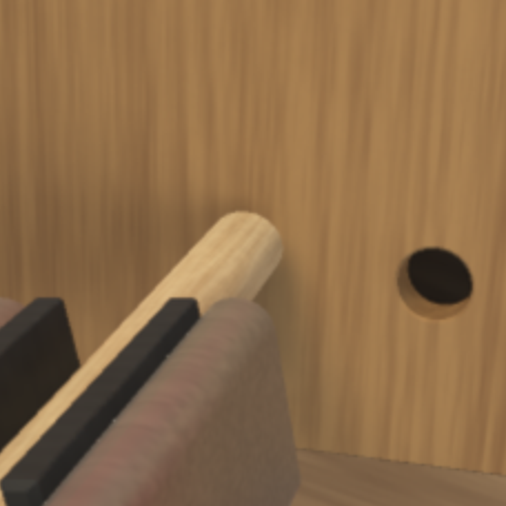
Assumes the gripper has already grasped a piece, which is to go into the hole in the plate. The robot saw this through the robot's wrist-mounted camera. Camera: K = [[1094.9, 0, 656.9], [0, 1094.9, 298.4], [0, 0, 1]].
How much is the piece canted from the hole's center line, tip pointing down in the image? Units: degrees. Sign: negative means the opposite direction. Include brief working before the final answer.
Tip at (246,244)
10 mm back along its center line: (216,282)
If it were straight, that would be at (209,272)
The difference has a component of 10.2 px down in the image
At about 10.12 px/mm, that's 10.2 / 10.12 = 1.0 mm
Its tail end leans asin(1.0 / 10) = 6° that way, so its tip points up in the image
So: -6
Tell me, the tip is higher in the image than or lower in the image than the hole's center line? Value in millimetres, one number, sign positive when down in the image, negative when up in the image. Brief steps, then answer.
Tip at (246,244), hole at (434,285)
Gap along the axis ≈ 3.1 mm
Pushed straight in, it lands at (257,237)
Its miss has a component of 48.1 px up in the image
Scale that way ≈ 9.0 px/mm
Offset = 48.1 / 9.0 = 5.3 mm
So: -5.3
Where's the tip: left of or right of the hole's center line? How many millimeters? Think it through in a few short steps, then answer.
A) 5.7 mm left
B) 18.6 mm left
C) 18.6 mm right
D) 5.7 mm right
Tip at (246,244), hole at (434,285)
Gap along the axis ≈ 3.1 mm
Pushed straight in, it lands at (257,237)
Its miss has a component of 172.9 px left
Scale that way ≈ 9.32 px/mm
Offset = 172.9 / 9.32 = 18.6 mm
So: B
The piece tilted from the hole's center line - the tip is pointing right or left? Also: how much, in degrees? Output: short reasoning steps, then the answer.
Tip at (246,244)
10 mm back along its center line: (216,282)
If it were straight, that would be at (209,272)
The difference has a component of 5.3 px right
At about 10.48 px/mm, that's 5.3 / 10.48 = 0.5 mm
Its tail end leans asin(0.5 / 10) = 3° that way, so its tip points left
So: Left, 3°
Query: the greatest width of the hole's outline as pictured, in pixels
77 px
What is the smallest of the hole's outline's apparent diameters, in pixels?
70 px
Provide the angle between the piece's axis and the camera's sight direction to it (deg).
27°
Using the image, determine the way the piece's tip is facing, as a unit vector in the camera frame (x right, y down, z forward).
[-0.05, -0.40, 0.91]
